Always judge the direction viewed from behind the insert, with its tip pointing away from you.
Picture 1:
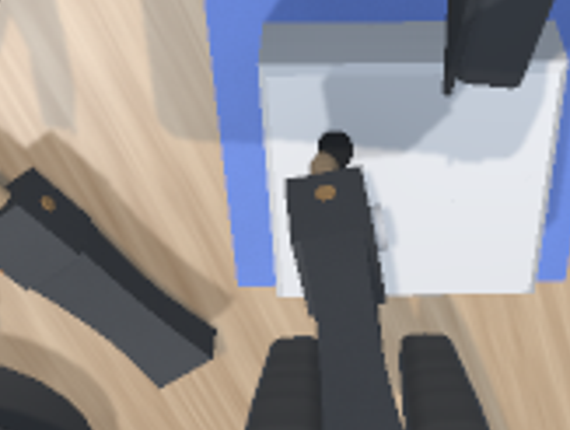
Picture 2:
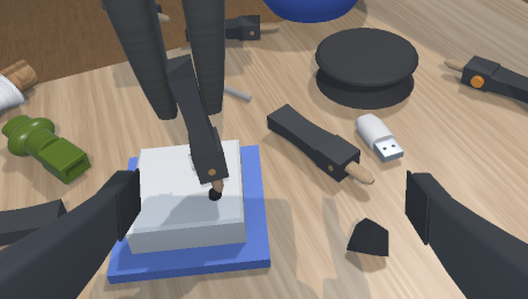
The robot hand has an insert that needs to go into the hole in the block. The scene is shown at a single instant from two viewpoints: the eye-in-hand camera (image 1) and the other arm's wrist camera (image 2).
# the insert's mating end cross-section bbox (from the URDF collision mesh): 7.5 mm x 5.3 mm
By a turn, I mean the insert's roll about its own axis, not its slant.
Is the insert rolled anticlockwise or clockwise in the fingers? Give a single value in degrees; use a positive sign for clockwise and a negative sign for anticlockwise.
-9

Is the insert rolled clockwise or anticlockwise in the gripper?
Anticlockwise

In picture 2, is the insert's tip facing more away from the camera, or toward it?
Away
